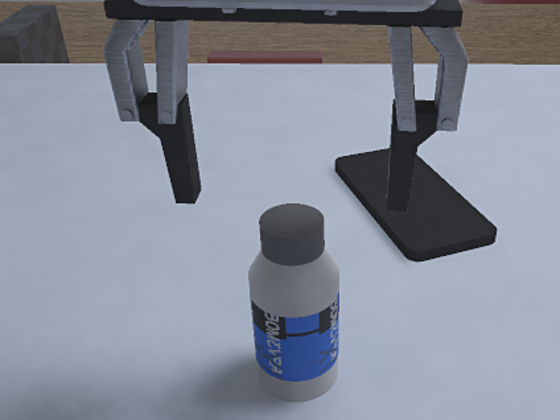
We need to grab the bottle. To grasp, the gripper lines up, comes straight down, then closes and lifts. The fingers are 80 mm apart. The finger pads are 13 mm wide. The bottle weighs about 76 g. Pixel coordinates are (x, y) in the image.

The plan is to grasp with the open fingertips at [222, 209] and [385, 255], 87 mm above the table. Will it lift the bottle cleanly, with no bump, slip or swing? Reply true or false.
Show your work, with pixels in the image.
Way in: clear.
The fingers overlap it by 6 mm from their tips.
Width at the pads: 27 mm
Once gripped, the pads press on it head-on.
Weight: about 76 g
Center of mass: [295, 311], 2 mm horizontally from the middle of where it's gripped
The pads can hold that.
Answer: true
